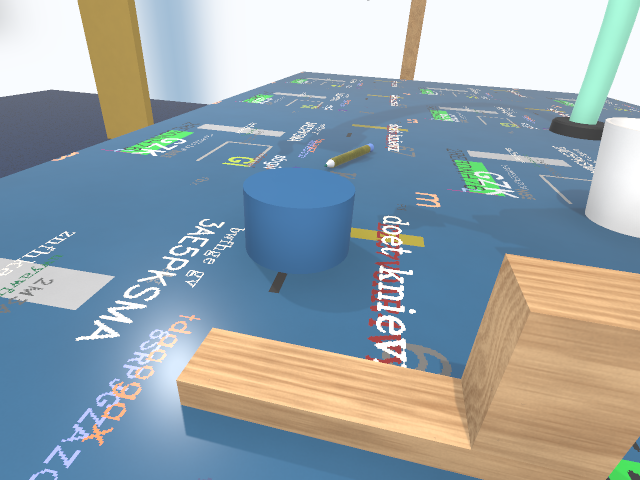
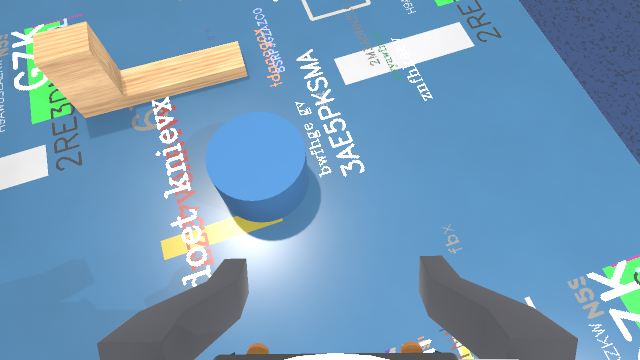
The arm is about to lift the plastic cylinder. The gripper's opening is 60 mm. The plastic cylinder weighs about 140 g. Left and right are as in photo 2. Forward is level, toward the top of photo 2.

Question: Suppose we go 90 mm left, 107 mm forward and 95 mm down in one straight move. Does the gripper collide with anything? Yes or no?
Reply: No
